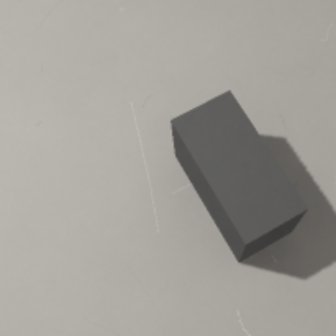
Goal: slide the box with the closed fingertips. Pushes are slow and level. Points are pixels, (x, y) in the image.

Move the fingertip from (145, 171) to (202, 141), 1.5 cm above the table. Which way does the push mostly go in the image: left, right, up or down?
right

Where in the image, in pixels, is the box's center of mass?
(234, 179)

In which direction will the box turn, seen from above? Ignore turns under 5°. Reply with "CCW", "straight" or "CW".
CW
